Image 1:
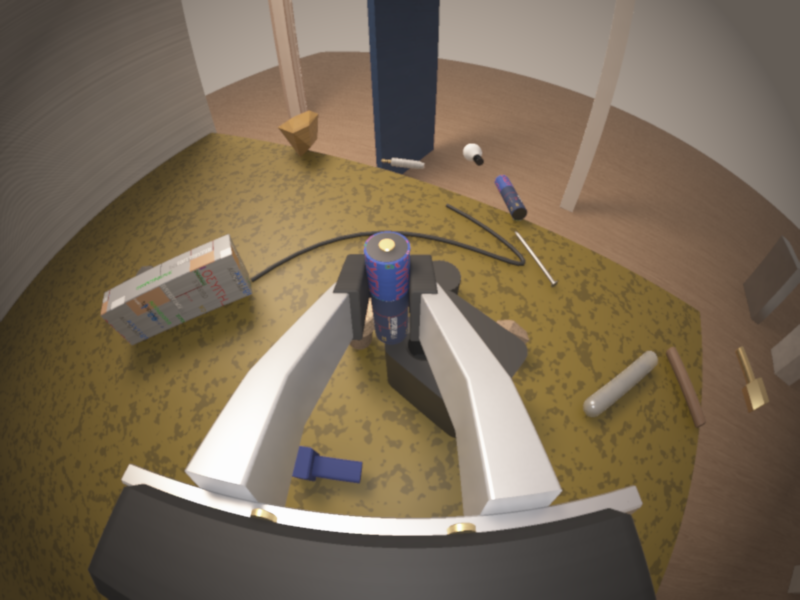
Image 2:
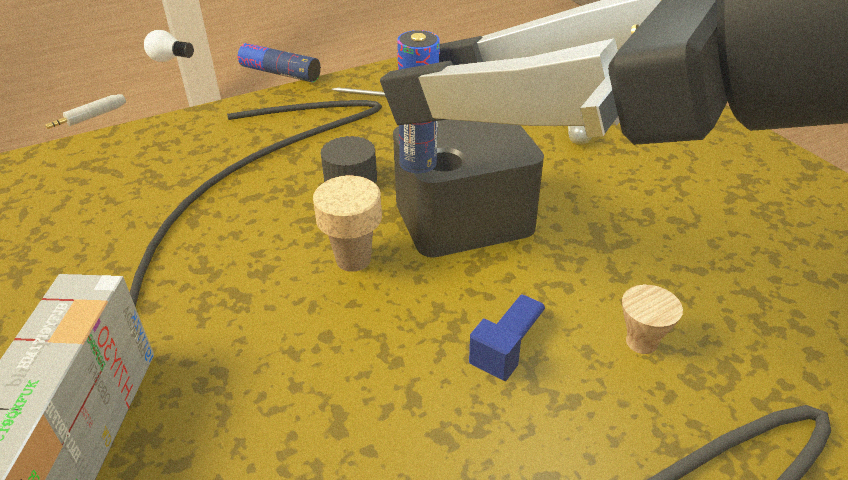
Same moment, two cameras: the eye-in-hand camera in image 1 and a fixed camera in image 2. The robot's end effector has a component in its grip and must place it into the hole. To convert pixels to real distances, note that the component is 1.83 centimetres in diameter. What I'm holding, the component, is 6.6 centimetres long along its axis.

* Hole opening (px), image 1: (424, 343)
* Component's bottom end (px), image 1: (391, 330)
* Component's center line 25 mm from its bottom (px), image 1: (390, 304)
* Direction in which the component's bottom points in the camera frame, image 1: [0.03, 0.58, 0.82]
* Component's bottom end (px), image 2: (418, 163)
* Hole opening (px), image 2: (444, 159)
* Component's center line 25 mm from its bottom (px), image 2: (418, 119)
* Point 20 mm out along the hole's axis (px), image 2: (444, 125)
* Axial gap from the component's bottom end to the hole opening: 7 mm
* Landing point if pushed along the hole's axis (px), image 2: (418, 174)
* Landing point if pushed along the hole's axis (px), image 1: (391, 336)
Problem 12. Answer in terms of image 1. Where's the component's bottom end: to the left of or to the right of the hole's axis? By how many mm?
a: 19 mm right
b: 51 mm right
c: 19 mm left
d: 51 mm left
c
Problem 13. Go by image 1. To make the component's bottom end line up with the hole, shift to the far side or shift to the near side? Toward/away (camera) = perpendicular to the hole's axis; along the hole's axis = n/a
Near side
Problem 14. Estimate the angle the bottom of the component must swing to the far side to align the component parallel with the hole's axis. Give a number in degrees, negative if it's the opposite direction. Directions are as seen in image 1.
-1.5
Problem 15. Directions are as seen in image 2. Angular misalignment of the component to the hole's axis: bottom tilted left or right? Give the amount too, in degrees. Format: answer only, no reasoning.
1.2 degrees left
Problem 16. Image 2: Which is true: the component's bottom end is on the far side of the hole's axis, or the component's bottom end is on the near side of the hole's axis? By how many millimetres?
14 mm to the near side
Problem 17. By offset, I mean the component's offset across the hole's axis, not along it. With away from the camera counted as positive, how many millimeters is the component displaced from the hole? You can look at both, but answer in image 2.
-14 mm
